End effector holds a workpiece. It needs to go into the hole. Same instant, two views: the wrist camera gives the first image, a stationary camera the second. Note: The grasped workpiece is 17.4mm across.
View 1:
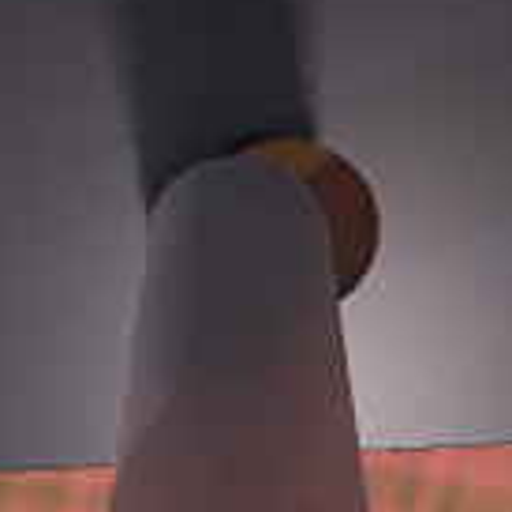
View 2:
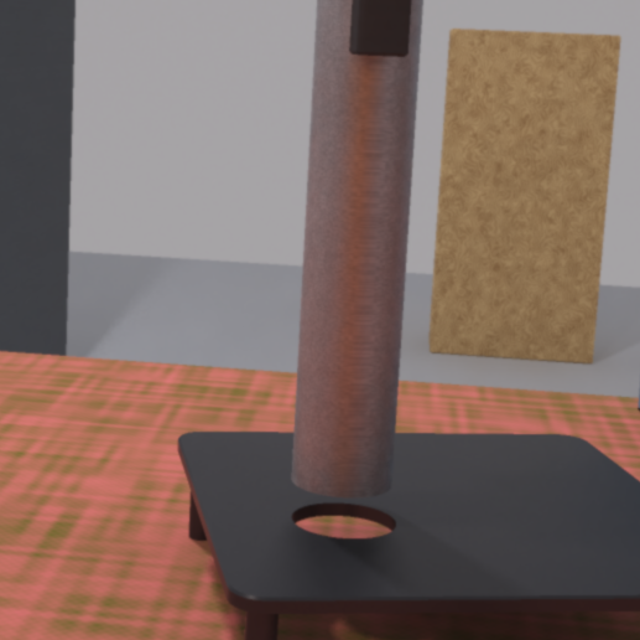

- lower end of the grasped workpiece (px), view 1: (237,245)
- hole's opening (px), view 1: (287,230)
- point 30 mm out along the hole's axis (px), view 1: (296,333)
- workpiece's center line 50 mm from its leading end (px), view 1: (238,450)
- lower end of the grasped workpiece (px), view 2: (341,481)
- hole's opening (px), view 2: (343,520)
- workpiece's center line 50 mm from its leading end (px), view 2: (358,194)
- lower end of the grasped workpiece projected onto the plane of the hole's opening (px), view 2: (339,510)
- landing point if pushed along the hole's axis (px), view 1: (237,229)
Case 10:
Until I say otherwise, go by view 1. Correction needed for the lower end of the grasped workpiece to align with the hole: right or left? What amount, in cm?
right, 0.48 cm
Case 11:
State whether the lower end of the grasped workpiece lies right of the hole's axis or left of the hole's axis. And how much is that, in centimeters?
left, 0.48 cm
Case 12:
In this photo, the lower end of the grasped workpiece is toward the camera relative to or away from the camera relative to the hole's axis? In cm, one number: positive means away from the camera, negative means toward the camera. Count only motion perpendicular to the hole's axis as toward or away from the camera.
-0.03
